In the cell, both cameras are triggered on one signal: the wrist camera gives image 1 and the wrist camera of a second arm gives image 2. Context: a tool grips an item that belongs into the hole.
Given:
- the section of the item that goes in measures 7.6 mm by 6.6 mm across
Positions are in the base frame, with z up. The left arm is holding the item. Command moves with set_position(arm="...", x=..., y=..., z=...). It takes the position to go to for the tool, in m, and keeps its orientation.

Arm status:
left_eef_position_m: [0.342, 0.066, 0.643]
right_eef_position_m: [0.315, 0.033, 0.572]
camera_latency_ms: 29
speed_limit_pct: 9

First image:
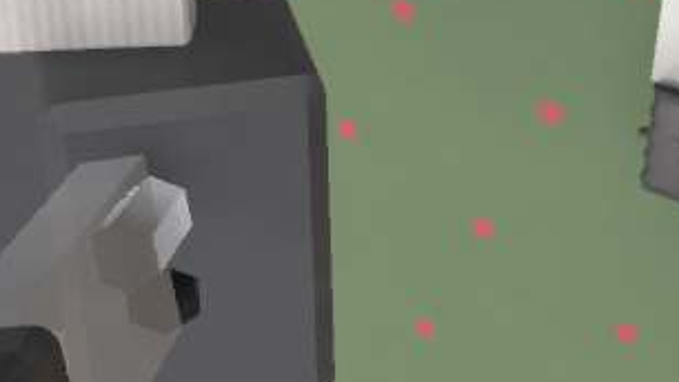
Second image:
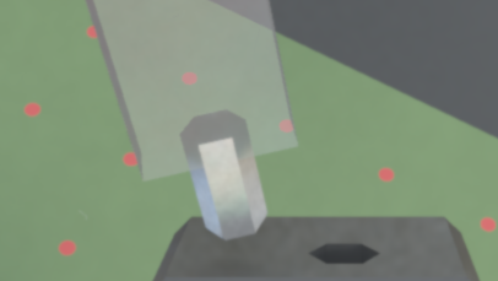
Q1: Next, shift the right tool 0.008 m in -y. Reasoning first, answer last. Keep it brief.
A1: Now at [0.315, 0.033, 0.572]
Move by [0.000, -0.008, 0.000]
x: 0.315 + 0.000 = 0.315
y: 0.033 - 0.008 = 0.025
z: 0.572 + 0.000 = 0.572
Answer: set_position(arm="right", x=0.315, y=0.025, z=0.572)
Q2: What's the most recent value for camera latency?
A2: 29 ms
